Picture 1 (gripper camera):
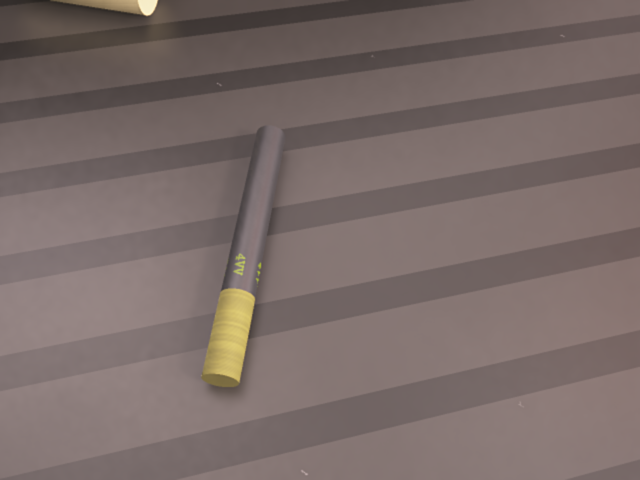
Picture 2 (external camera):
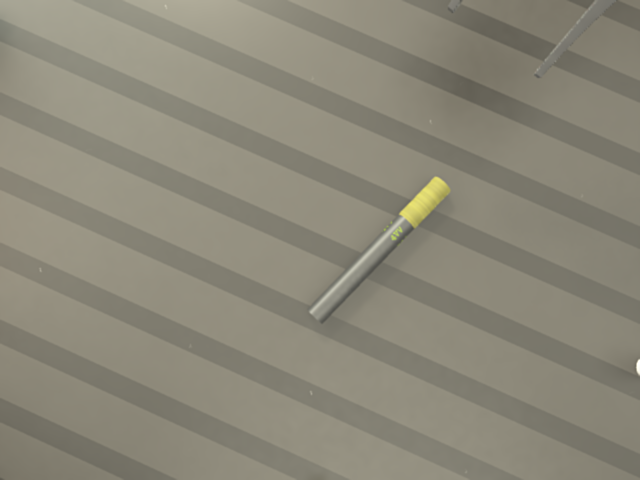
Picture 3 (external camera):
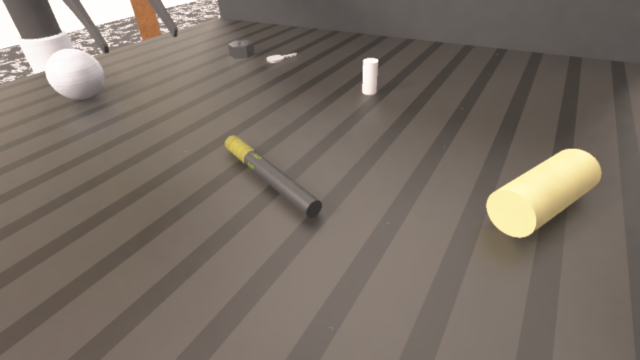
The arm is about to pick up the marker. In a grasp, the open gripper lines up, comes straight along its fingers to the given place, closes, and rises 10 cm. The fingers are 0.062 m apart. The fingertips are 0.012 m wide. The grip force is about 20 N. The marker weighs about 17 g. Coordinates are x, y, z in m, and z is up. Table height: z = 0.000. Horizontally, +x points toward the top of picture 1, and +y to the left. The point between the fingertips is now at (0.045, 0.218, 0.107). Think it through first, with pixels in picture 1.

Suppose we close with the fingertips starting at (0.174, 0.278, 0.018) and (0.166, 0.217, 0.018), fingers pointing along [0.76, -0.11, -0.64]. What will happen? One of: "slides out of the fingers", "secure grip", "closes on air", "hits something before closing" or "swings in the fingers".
Open fingertips: (173, 239) and (304, 257)
Their height above the table: 0.018 m
Way in: clear.
The fingers overlap it by 0.004 m from their tips.
They meet a corner or a slope.
That's too steep for friction to hold.
Answer: slides out of the fingers
